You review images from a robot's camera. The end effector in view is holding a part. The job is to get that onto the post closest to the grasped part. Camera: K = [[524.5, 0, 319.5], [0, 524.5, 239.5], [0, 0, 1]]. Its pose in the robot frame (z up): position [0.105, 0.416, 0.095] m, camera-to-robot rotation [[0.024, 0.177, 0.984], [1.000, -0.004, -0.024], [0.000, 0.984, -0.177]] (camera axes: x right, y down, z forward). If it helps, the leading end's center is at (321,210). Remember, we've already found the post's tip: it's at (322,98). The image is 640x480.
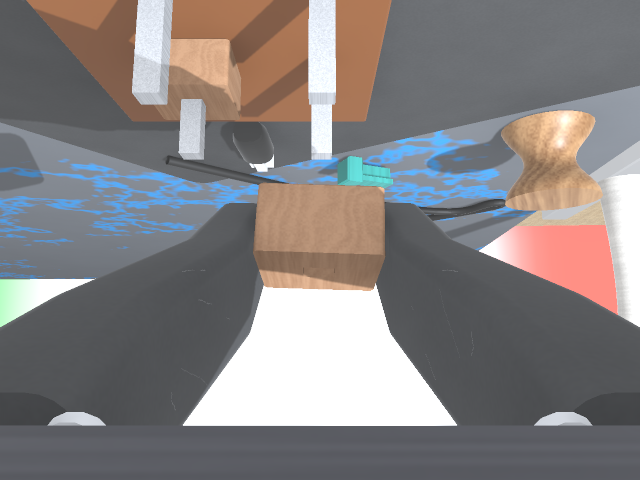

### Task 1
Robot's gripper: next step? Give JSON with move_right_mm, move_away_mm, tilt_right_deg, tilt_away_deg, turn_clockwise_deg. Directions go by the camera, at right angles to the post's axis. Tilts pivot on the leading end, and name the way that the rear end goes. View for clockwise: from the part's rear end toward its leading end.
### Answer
{"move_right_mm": 0.2, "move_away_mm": 0.1, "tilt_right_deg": 2, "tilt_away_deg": 11, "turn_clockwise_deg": 0}
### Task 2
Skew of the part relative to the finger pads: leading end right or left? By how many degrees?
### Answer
1.9° right
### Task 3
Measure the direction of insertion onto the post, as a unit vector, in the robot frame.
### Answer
[0.00, 0.00, -1.00]
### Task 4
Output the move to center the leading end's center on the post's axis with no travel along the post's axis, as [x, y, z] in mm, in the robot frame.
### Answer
[0.1, 0.2, 0.0]
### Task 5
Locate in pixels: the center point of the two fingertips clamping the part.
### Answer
(319,245)
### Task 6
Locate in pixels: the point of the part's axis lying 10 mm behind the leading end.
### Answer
(319,252)
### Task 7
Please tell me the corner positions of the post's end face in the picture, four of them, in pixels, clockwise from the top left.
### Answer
(308,92), (335,92), (335,104), (309,104)
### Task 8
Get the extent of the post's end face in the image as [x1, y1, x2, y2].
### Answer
[308, 92, 335, 104]
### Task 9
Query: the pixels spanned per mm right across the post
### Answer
4.3
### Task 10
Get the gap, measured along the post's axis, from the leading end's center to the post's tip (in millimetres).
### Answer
26
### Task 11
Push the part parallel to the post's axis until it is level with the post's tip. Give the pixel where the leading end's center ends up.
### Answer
(321,98)
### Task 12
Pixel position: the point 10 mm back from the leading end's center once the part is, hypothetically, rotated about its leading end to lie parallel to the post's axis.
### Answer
(321,254)
